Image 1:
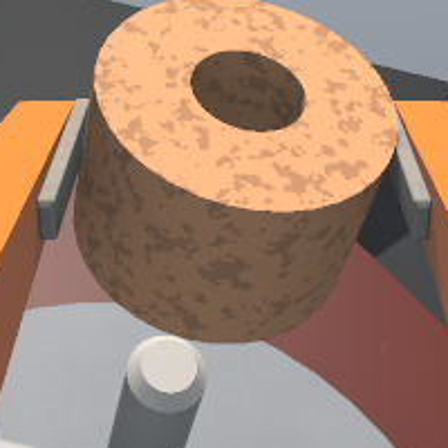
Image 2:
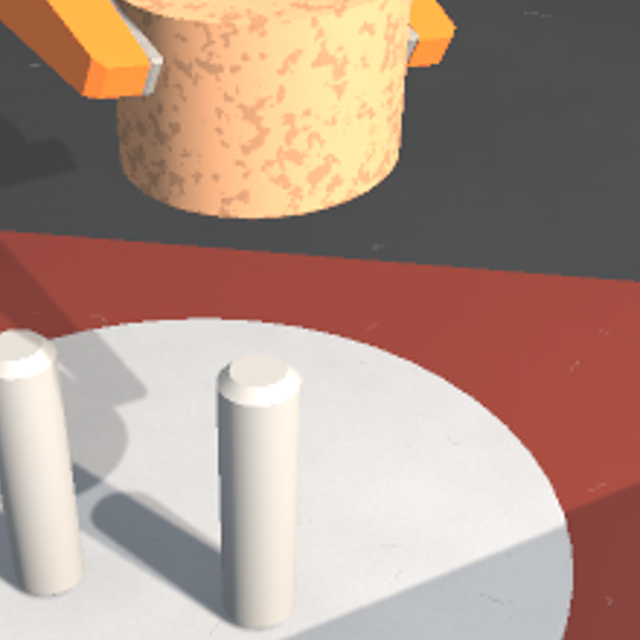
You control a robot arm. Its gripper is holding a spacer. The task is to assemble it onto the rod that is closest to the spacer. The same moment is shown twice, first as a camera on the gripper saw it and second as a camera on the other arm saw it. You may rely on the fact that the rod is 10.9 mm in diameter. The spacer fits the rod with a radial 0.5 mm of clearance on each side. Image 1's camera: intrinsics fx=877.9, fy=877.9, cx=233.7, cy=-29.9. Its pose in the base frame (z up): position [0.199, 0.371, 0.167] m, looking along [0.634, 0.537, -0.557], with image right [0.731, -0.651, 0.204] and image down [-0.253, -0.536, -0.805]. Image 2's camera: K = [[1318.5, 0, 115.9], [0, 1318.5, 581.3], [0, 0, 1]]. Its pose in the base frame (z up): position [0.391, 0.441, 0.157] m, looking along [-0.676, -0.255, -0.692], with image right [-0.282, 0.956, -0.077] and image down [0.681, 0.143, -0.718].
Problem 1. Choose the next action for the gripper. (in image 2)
It's lined up and straight, so push it straight on.
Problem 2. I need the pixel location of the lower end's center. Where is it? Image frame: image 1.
(210, 220)
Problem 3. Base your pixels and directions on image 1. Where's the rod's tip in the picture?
(169, 365)
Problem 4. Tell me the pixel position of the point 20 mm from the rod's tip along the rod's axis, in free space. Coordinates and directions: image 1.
(196, 273)
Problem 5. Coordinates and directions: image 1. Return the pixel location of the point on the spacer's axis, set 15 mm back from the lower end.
(237, 126)
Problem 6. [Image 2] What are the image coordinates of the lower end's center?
(258, 150)
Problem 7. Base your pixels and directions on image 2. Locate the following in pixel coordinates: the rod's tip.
(258, 370)
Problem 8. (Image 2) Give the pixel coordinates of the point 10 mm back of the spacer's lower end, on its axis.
(258, 62)
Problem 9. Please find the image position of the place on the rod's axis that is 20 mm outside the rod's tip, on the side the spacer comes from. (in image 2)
(257, 229)
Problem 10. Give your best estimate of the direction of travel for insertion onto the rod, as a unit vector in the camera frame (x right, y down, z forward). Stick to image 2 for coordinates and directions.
[0.08, 0.72, 0.69]
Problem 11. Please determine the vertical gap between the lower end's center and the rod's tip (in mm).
29.9 mm
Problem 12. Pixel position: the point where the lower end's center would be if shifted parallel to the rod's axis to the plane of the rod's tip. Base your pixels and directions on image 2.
(258, 369)
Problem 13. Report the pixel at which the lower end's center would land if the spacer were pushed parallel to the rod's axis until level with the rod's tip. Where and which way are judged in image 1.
(168, 365)
